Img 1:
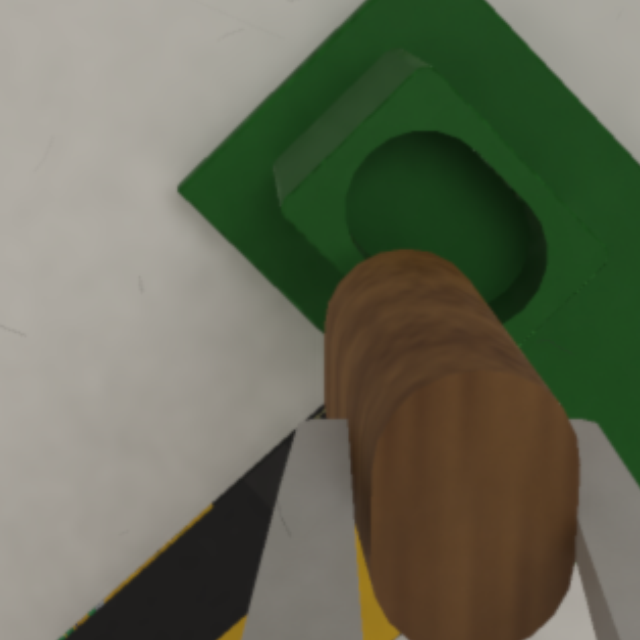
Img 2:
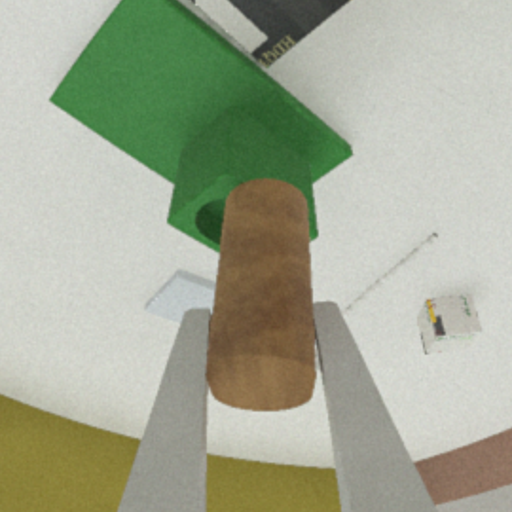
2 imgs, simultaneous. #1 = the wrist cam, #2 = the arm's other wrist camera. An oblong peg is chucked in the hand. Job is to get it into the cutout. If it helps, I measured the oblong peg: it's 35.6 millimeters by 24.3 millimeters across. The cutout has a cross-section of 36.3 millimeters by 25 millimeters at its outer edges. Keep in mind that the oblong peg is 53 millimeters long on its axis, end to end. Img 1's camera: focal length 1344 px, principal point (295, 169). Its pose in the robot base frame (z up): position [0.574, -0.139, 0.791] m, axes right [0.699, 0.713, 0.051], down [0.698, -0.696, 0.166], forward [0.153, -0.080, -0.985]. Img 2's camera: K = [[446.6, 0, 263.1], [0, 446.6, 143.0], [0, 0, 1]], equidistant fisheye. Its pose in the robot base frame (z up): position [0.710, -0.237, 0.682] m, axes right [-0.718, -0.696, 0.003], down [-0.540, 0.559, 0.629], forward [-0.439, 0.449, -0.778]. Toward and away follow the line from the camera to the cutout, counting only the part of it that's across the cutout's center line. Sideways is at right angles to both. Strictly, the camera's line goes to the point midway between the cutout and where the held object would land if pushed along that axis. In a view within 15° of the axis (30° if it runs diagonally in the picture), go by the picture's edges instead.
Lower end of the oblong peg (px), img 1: (402, 361)
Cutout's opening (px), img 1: (447, 232)
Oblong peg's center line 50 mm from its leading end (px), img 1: (470, 506)
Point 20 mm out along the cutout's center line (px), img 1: (469, 261)
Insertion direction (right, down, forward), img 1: [-0.05, -0.17, 0.98]
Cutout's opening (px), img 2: (243, 230)
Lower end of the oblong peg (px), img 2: (266, 222)
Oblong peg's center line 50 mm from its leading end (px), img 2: (261, 377)
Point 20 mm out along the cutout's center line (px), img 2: (241, 278)
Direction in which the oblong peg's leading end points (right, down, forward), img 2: [0.03, -0.60, 0.80]
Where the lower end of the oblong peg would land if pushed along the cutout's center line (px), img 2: (266, 195)
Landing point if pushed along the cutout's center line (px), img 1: (393, 339)
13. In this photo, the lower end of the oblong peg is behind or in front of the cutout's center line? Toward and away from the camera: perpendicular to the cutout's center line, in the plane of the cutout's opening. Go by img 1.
Behind
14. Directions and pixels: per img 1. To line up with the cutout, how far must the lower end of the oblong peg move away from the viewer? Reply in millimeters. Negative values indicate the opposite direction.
-11.1
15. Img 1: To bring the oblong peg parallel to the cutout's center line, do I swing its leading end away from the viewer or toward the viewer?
Away
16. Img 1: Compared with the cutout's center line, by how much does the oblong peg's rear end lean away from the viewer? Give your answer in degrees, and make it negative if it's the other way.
+3
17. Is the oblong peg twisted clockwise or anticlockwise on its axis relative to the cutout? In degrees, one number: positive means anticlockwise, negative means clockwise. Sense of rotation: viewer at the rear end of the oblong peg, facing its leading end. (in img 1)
-45
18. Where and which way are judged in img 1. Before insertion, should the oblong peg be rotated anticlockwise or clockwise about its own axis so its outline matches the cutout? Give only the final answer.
Anticlockwise
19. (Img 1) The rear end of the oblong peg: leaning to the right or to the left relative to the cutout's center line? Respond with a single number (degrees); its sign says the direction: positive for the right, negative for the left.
0
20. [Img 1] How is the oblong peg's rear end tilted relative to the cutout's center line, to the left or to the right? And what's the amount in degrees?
0°
